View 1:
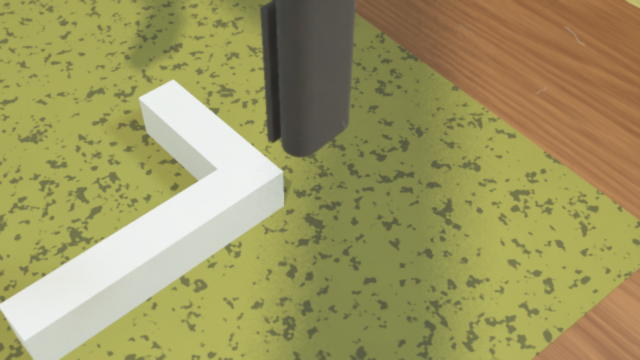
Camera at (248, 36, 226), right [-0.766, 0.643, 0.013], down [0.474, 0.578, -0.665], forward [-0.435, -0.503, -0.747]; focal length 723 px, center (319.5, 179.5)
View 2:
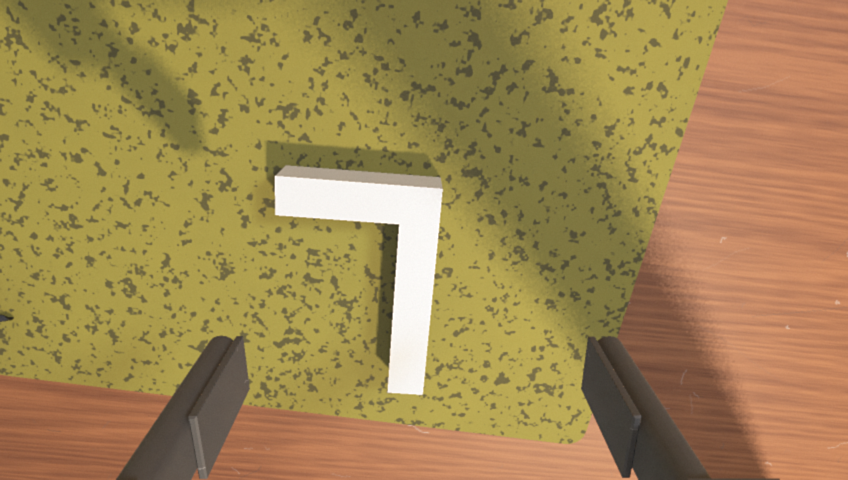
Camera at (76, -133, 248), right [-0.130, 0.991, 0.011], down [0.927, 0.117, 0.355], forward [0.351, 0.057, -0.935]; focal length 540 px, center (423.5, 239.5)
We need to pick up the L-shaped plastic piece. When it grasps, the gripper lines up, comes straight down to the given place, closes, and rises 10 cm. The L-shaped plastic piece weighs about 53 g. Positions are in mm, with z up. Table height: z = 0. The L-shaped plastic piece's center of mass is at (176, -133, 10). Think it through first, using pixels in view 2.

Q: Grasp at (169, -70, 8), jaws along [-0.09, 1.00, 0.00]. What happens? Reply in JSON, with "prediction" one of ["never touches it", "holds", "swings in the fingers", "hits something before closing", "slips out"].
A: Open fingertips: (411, 255) and (634, 262)
Their height above the table: 8 mm
Way in: a finger hits the L-shaped plastic piece at (406, 284).
Answer: {"prediction": "hits something before closing"}
